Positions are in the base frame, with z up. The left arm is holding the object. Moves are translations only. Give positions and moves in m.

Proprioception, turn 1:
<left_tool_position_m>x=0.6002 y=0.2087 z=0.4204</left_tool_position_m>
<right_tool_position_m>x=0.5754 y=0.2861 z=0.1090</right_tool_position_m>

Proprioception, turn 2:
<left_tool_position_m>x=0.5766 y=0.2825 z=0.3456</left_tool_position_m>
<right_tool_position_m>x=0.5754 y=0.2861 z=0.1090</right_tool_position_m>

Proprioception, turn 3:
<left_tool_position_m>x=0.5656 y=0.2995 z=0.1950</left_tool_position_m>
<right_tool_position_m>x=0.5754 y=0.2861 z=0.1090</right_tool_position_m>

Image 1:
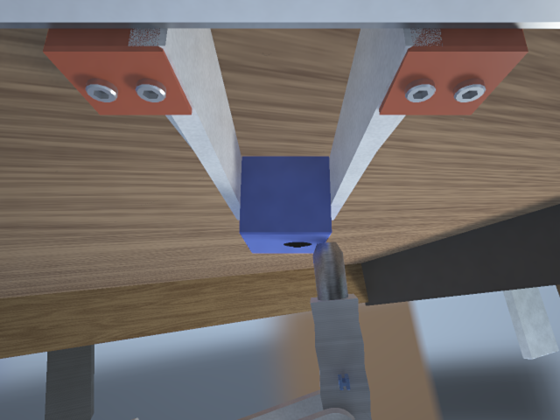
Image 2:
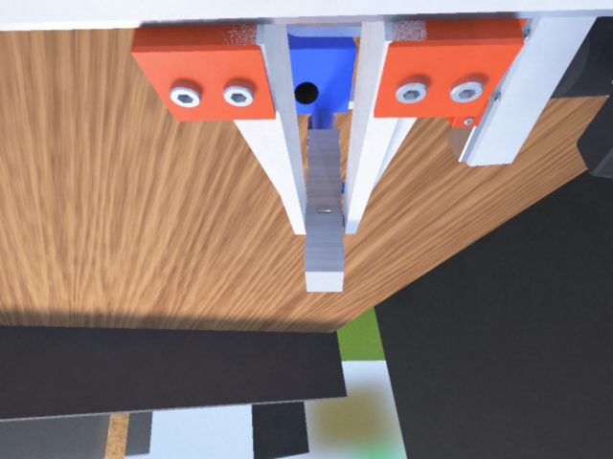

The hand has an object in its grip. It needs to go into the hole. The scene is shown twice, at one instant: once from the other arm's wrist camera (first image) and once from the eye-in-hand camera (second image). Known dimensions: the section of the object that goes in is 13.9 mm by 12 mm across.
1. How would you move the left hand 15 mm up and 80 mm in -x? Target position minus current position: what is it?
x=-0.0800 y=0.0000 z=0.0150
